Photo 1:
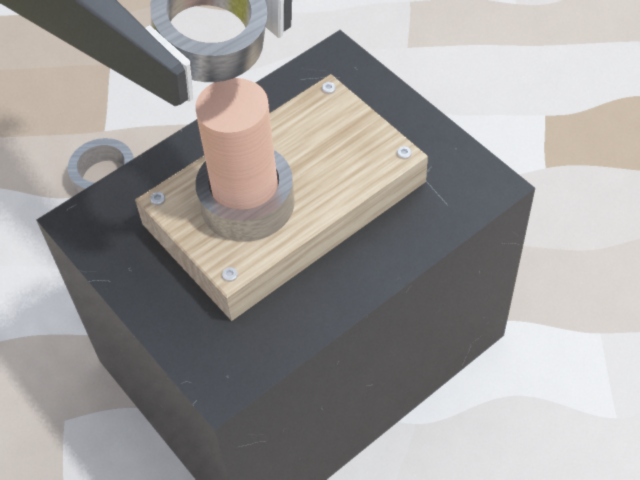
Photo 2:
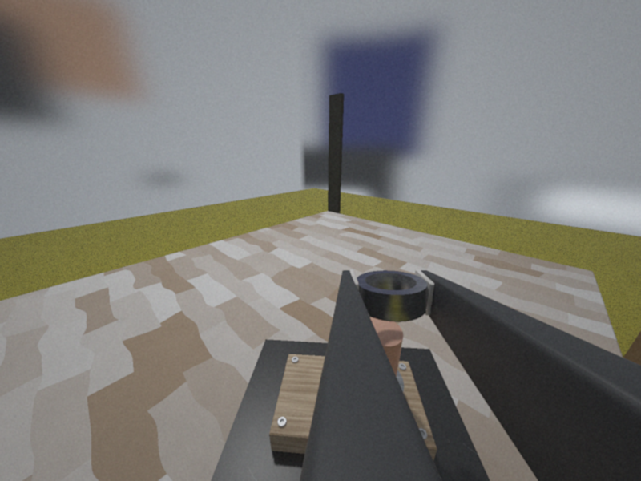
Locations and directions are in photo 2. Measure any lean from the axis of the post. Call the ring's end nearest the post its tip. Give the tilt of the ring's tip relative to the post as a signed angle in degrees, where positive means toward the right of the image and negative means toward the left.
+6°

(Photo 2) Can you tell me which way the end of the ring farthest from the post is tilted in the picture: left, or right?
Left

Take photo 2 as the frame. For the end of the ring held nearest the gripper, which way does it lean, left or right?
left

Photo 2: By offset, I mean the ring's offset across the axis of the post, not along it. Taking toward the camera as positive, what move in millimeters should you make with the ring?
-6.6 mm

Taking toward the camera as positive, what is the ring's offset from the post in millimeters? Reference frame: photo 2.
6.6 mm

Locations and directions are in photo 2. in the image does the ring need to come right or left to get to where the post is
left

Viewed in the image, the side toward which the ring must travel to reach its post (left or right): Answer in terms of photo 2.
Left

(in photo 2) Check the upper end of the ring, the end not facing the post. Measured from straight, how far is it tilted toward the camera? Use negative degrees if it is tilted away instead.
-10°

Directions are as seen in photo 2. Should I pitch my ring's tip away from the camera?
Yes.
